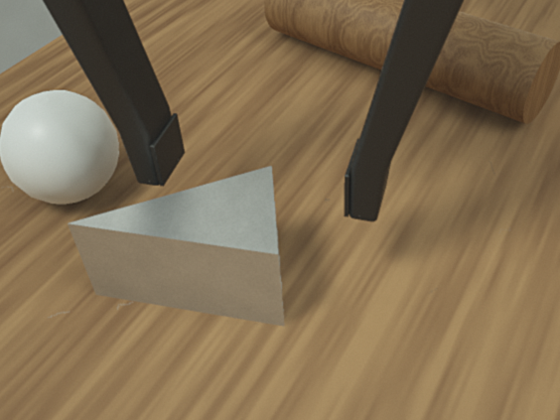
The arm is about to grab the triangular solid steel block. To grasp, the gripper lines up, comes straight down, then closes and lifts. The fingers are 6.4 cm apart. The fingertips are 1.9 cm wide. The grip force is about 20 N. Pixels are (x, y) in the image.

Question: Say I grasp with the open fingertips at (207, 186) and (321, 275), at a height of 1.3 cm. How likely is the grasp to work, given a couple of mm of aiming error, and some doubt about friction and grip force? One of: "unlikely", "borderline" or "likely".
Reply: unlikely
